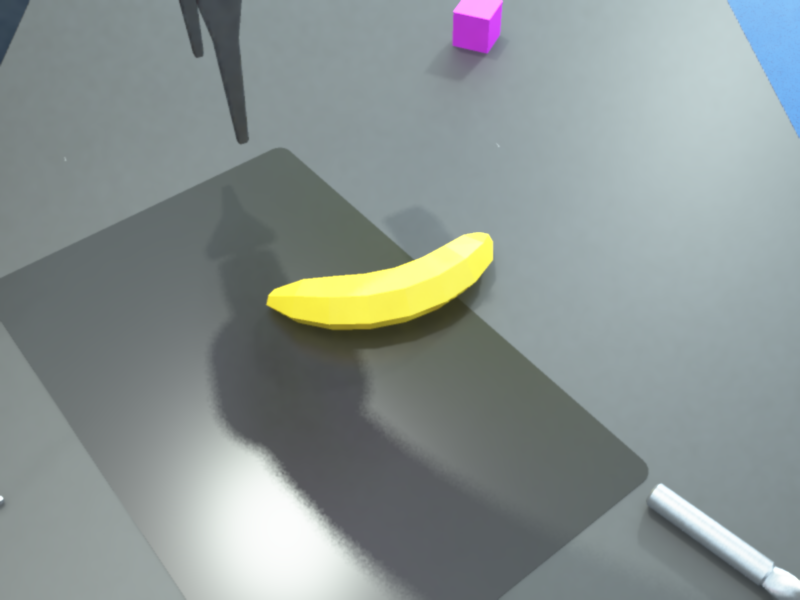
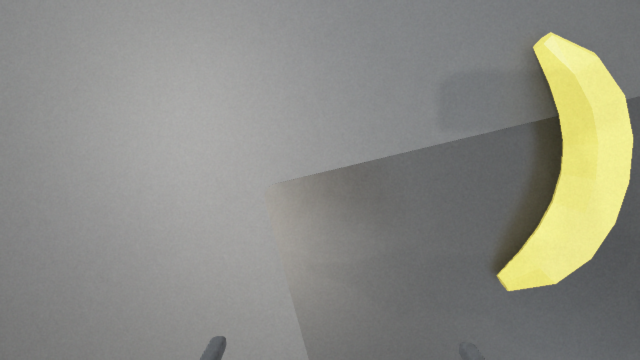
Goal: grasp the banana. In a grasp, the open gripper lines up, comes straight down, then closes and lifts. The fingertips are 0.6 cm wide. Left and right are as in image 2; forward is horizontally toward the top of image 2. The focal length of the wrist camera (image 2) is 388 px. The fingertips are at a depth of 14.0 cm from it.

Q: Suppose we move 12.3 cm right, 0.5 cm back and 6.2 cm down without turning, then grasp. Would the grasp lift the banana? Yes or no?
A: No

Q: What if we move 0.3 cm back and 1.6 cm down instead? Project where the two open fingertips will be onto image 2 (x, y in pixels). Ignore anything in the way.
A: [236, 324] and [445, 330]

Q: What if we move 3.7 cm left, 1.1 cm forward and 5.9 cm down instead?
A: [179, 252] and [345, 256]
